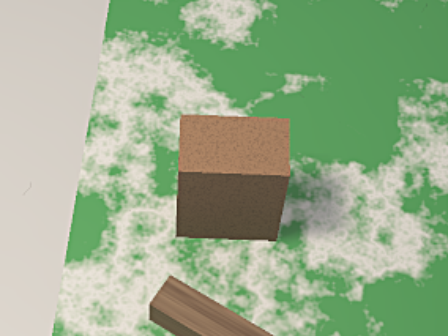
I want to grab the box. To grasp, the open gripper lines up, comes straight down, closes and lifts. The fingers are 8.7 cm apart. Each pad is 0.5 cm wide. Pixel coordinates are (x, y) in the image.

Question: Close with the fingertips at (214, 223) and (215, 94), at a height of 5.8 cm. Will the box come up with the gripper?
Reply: Yes
